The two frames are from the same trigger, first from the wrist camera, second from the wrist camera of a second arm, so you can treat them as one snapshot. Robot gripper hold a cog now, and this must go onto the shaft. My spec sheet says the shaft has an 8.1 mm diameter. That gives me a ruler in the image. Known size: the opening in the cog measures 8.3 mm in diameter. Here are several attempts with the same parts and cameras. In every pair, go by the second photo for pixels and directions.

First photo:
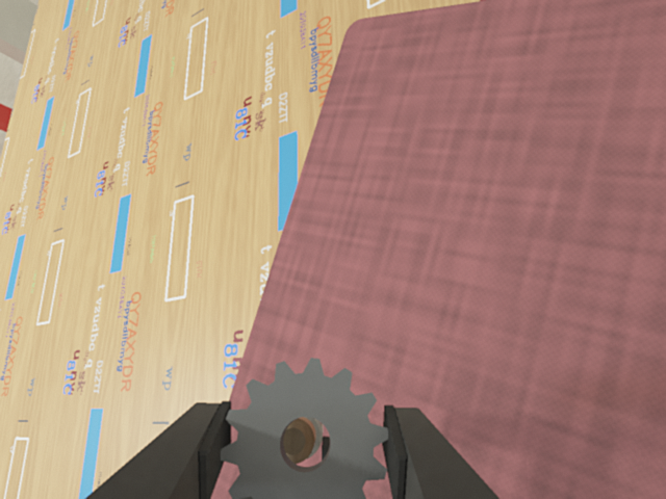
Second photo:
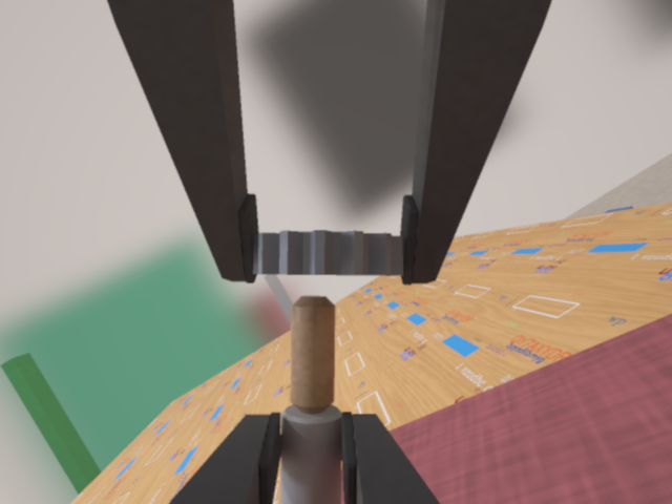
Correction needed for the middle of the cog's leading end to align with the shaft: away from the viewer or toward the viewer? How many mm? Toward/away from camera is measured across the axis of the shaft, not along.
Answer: Toward, 0.3 mm
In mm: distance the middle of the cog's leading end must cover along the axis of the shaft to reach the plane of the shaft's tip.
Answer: 4.0 mm

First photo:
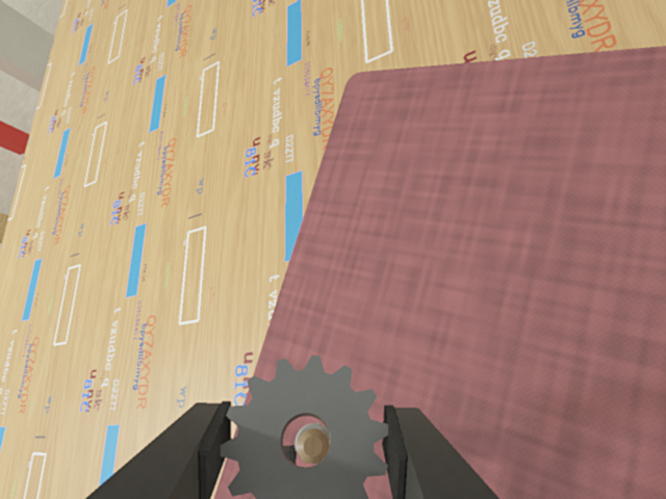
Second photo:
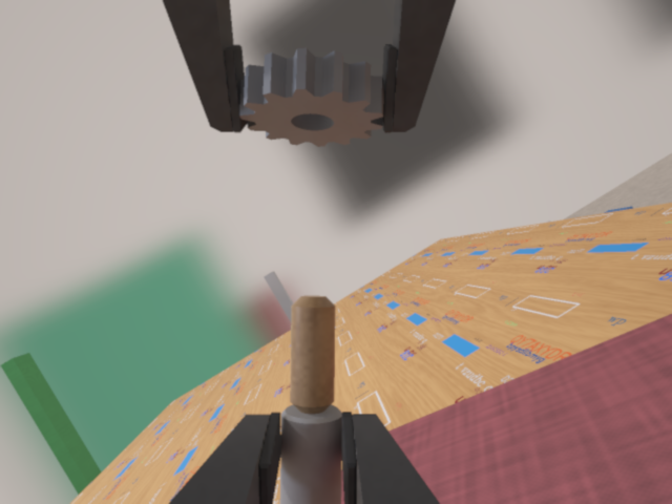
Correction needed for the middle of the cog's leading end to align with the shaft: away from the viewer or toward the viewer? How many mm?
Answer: Toward, 2.3 mm
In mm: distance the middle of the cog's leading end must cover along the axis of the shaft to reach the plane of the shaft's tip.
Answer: 33.4 mm

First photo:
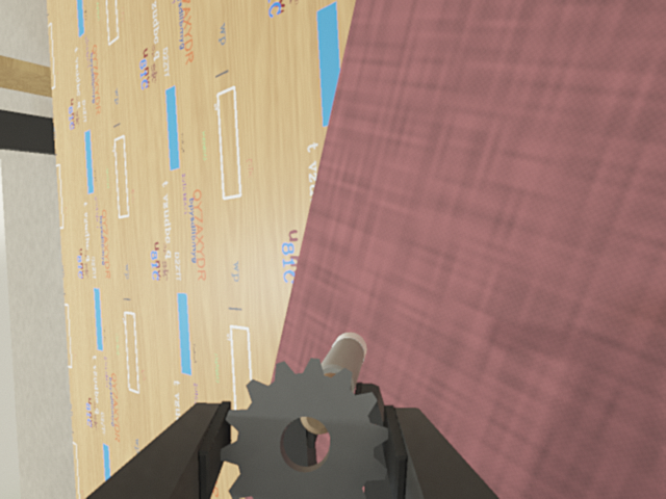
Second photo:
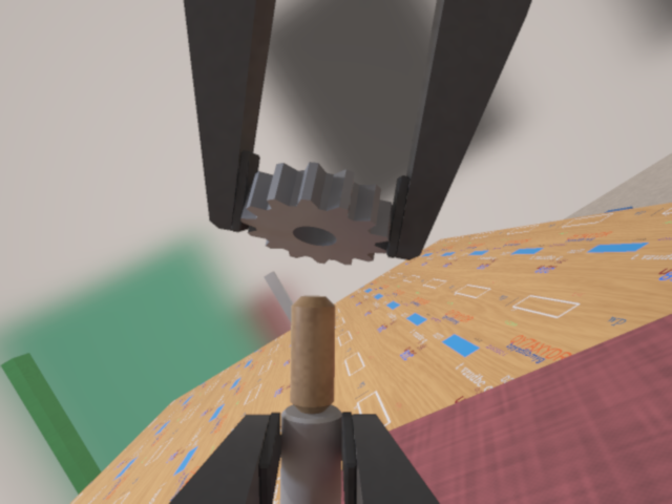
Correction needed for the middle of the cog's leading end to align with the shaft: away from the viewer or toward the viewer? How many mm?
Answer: 0.0 mm
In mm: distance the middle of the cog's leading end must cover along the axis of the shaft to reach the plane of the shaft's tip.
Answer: 11.1 mm

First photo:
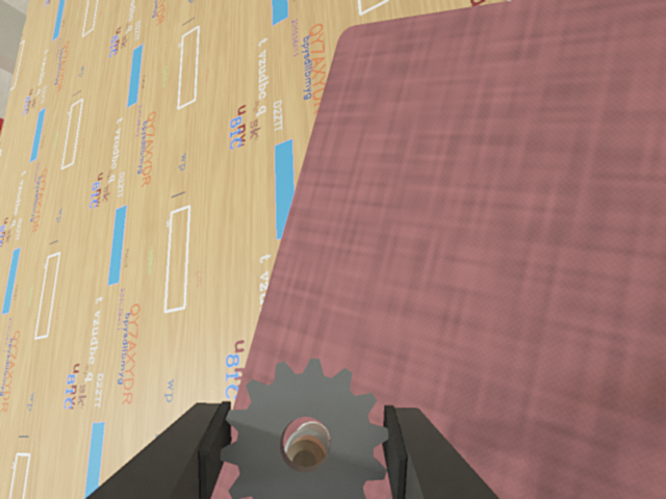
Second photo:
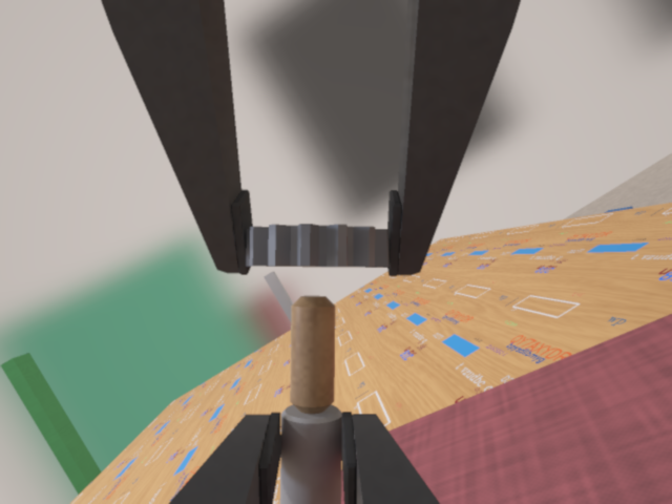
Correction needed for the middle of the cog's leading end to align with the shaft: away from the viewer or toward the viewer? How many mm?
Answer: Toward, 4.2 mm
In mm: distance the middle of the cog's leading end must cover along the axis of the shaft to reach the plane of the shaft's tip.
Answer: 5.5 mm
